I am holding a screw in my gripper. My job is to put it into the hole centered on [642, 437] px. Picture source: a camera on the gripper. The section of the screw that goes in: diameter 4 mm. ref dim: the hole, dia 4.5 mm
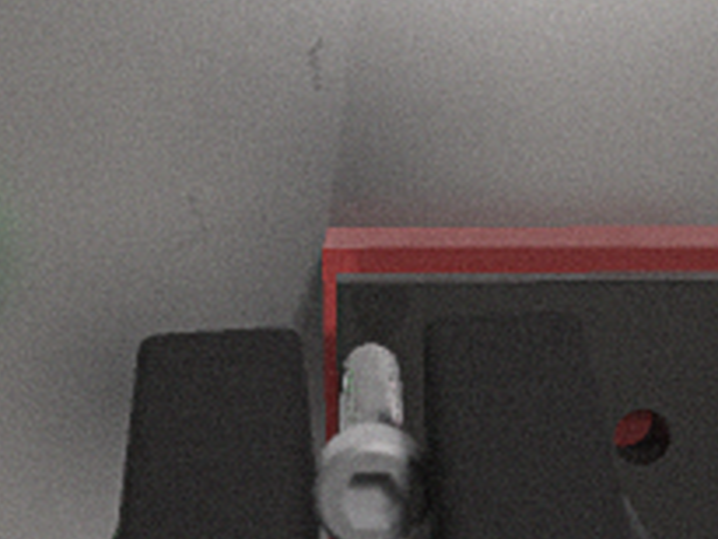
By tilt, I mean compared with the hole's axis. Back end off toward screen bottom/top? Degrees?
Toward screen bottom, 5°
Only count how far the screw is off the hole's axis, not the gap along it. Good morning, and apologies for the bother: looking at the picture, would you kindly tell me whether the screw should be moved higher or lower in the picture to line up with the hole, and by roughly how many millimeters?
Lower, by 6.1 mm
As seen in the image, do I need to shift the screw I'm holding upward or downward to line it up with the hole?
downward
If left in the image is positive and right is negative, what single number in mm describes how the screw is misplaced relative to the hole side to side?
+20.7 mm
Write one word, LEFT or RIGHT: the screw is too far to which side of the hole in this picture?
LEFT
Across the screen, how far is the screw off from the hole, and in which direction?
20.7 mm to the left
